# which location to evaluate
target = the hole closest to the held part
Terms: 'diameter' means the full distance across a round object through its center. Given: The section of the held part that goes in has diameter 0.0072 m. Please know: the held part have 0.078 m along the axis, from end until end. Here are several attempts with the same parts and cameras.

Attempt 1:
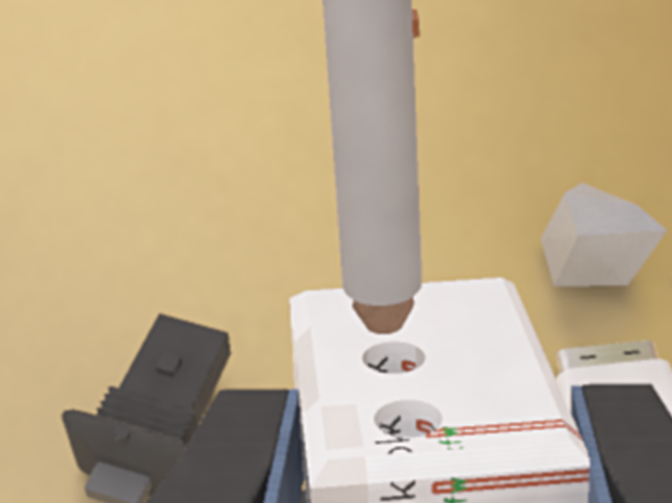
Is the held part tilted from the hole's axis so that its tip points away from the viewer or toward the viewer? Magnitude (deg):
3 degrees away
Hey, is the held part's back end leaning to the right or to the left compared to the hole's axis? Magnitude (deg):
2 degrees left
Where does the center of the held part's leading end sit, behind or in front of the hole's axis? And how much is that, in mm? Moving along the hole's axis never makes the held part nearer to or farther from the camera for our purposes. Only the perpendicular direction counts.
3.2 mm behind
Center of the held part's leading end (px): (384, 324)
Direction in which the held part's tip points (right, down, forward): [0.04, 0.88, 0.47]

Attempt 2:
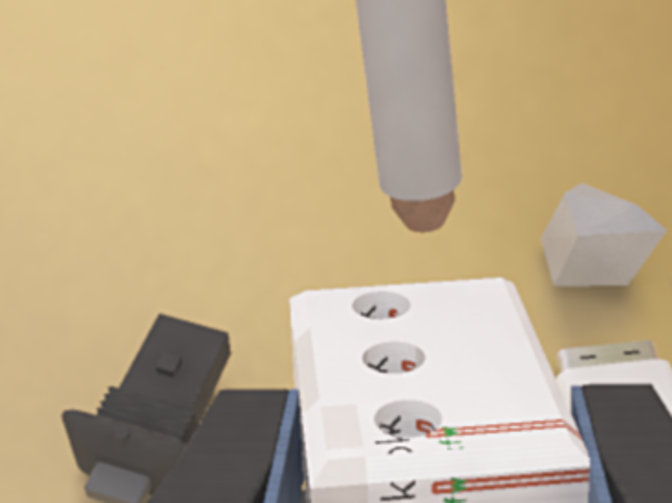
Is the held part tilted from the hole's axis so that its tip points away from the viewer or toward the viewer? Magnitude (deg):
5 degrees away
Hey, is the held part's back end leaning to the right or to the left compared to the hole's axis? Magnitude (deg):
5 degrees left
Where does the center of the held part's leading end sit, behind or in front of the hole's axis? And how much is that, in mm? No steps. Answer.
3.0 mm behind
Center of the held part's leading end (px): (425, 222)
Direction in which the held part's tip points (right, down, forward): [0.11, 0.86, 0.50]

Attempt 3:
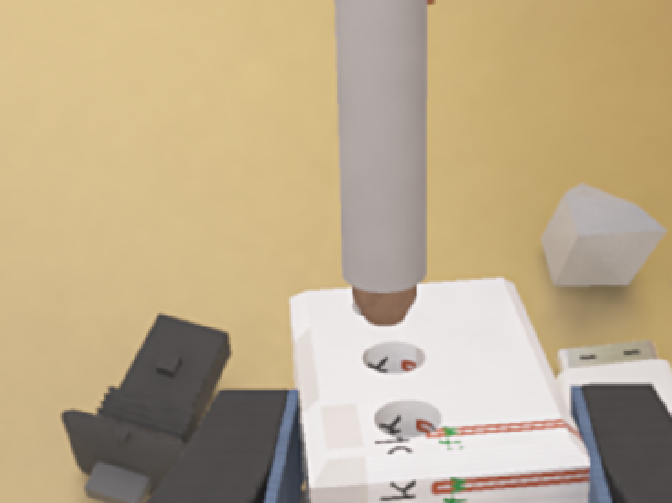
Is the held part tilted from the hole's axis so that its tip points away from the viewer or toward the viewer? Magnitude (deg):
0 degrees
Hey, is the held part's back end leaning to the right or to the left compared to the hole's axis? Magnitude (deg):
0 degrees
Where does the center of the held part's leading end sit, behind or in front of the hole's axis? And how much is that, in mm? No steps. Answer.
3.7 mm in front
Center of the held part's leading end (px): (384, 316)
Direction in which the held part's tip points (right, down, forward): [0.01, 0.91, 0.42]

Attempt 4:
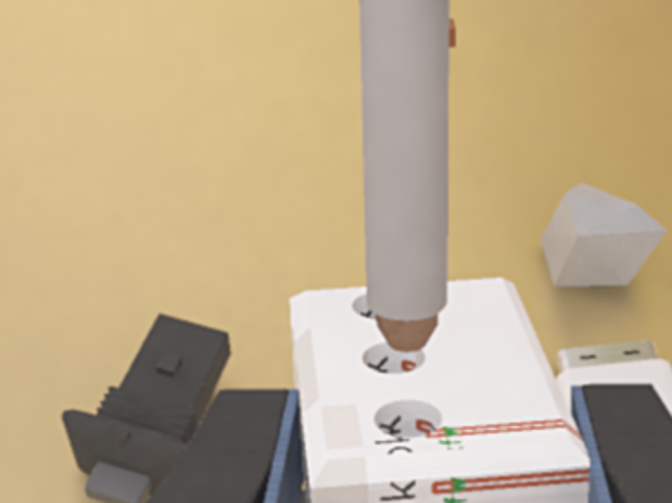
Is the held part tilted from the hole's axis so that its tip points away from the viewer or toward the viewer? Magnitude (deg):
0 degrees
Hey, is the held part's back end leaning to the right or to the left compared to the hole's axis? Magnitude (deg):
0 degrees
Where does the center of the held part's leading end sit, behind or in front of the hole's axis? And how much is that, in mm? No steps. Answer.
0.0 mm
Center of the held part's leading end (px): (407, 342)
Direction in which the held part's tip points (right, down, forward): [0.01, 0.91, 0.42]

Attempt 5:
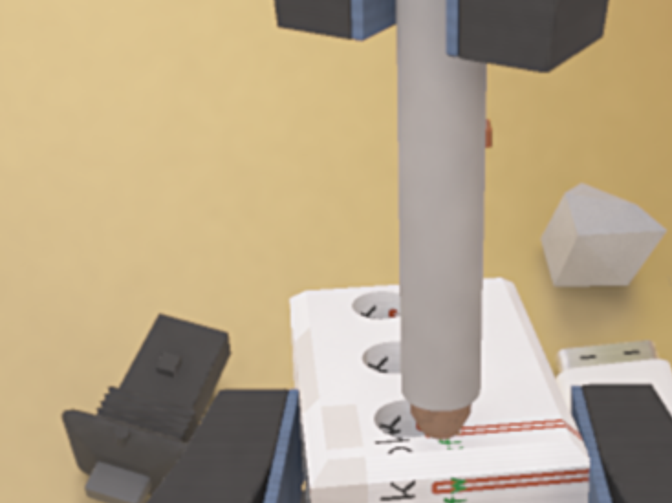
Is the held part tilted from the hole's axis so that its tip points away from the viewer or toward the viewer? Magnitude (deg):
0 degrees
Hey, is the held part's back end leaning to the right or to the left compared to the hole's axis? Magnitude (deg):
0 degrees
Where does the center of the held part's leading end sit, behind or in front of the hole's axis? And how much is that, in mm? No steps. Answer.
2.4 mm in front
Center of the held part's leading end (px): (440, 428)
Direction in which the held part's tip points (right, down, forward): [0.01, 0.91, 0.42]

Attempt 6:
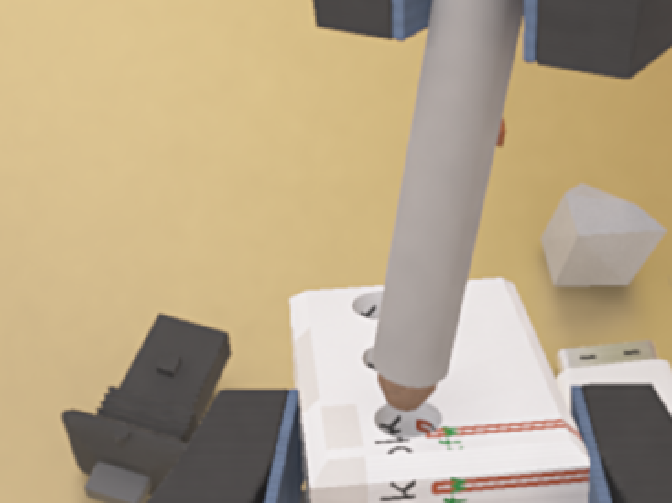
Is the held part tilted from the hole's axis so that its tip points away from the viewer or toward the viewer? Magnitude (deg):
6 degrees away
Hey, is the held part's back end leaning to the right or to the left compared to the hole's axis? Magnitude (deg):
9 degrees right
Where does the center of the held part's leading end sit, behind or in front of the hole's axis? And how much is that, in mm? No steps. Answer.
2.5 mm behind
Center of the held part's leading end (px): (403, 399)
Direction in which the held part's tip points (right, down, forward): [-0.14, 0.85, 0.51]

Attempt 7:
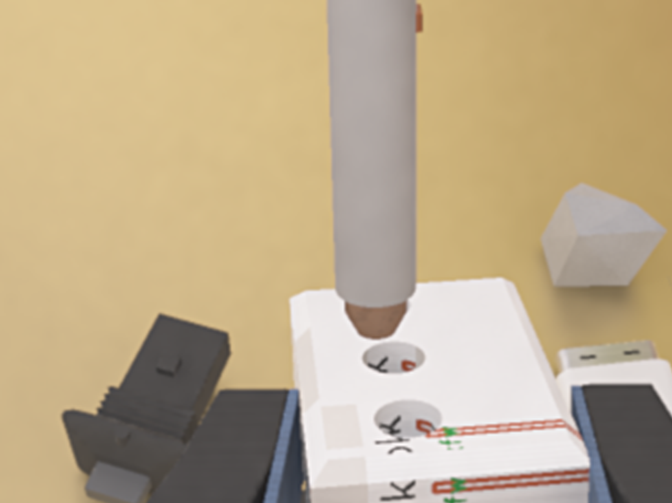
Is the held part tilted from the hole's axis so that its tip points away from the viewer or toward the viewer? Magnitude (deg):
1 degree toward
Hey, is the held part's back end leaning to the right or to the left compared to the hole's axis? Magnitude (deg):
0 degrees
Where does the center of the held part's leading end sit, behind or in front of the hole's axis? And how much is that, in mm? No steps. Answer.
0.5 mm behind
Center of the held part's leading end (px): (376, 330)
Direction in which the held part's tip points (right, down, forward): [0.01, 0.91, 0.41]
